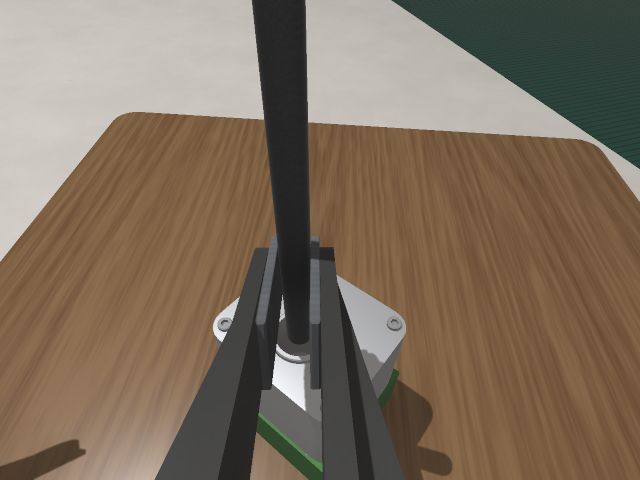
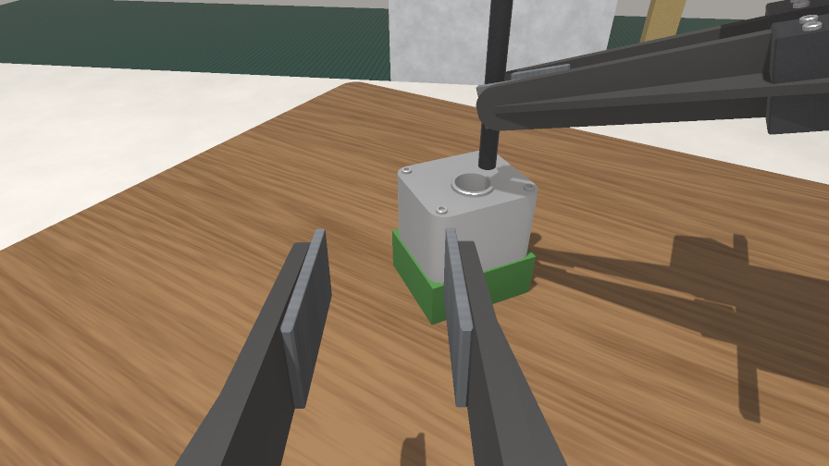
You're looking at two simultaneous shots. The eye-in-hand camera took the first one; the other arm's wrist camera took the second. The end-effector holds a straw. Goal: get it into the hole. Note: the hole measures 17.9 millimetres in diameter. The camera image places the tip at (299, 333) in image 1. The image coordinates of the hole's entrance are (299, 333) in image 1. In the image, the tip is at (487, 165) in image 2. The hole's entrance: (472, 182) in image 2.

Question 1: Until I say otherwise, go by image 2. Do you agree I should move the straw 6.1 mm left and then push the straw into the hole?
Yes. It's already straight, so go ahead.
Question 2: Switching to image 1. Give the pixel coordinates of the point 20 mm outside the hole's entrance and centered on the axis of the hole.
(299, 300)
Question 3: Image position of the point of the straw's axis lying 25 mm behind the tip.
(296, 286)
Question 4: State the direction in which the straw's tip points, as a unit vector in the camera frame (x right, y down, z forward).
[0.00, 0.70, 0.72]
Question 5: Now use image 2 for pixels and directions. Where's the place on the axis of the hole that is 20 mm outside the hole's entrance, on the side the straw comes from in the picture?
(475, 145)
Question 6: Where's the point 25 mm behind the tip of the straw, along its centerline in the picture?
(491, 116)
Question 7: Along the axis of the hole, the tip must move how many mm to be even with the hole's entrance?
10.9 mm
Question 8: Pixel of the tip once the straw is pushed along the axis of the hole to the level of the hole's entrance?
(485, 185)
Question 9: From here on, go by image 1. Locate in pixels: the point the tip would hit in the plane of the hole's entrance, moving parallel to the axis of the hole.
(299, 349)
